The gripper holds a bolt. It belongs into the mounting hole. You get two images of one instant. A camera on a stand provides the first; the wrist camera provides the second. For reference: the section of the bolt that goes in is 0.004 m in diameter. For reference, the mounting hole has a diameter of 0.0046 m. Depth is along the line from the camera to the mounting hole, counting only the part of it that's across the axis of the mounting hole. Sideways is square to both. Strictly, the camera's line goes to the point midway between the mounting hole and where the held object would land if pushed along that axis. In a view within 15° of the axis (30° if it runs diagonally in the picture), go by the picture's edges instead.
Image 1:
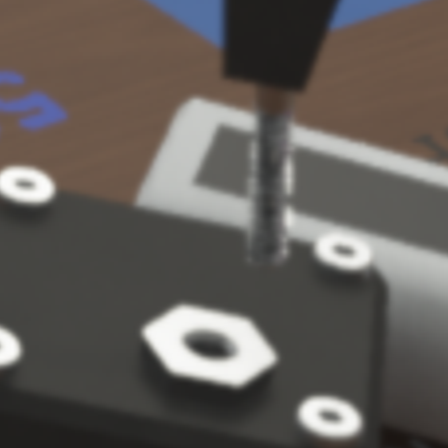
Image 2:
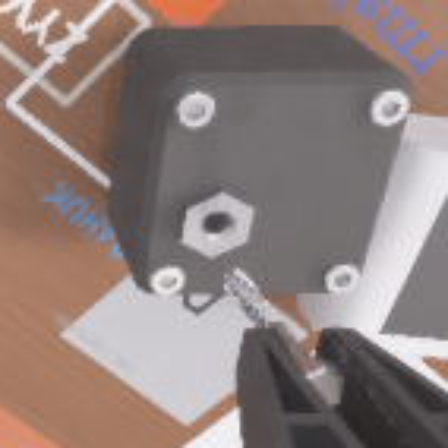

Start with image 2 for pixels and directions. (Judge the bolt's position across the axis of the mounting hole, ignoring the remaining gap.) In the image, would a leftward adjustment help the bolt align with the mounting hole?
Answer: No

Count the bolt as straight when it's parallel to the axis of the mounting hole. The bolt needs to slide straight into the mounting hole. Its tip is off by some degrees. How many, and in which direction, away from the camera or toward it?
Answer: 7 degrees, away from the camera.

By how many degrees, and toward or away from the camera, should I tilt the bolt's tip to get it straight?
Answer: 7 degrees, toward the camera.

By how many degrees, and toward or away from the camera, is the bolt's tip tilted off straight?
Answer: 7 degrees, away from the camera.

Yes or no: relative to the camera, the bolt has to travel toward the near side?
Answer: Yes

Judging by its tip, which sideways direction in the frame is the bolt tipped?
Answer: Left

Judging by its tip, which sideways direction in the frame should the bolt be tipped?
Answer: Right
